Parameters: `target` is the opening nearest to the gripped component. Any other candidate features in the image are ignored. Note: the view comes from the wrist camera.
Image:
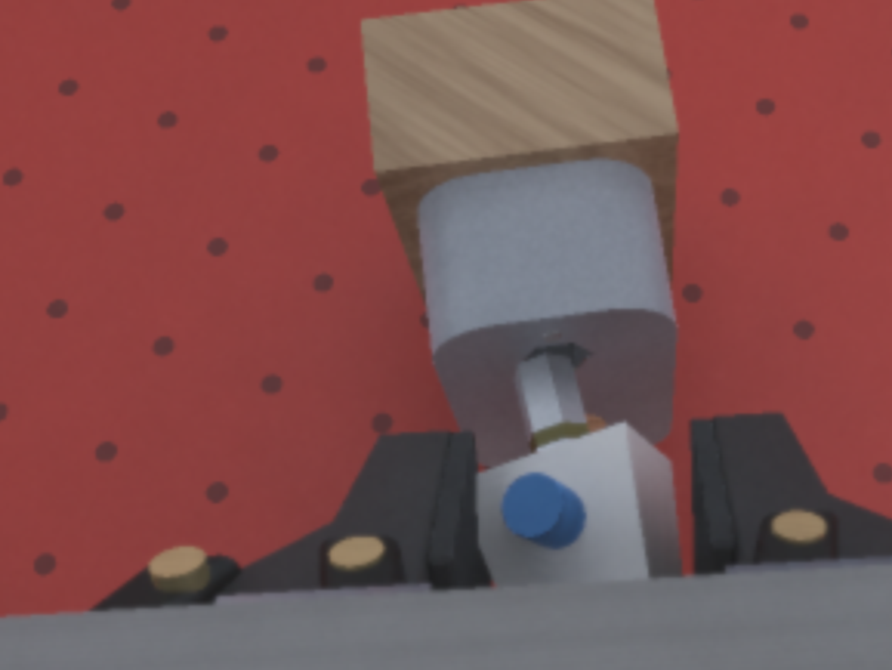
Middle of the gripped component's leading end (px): (541, 366)
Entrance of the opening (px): (556, 359)
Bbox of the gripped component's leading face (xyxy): [513, 353, 569, 379]
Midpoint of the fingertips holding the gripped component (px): (588, 505)
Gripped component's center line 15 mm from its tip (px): (571, 487)
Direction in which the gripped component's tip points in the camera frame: [-0.25, -0.92, 0.31]
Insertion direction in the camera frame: [-0.15, -0.93, 0.32]

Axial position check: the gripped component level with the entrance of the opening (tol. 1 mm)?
Yes
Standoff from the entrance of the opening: 0.8 mm
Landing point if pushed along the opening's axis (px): (540, 359)
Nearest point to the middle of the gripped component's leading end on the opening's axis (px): (557, 365)

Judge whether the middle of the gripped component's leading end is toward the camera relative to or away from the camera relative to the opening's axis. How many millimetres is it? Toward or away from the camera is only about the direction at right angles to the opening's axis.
Toward, 0.3 mm

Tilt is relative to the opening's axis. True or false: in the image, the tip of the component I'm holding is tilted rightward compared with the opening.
False

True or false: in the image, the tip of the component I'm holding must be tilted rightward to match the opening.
True

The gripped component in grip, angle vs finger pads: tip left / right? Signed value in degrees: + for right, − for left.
-11

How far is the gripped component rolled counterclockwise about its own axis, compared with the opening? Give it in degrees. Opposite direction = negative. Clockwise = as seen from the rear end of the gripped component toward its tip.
+18
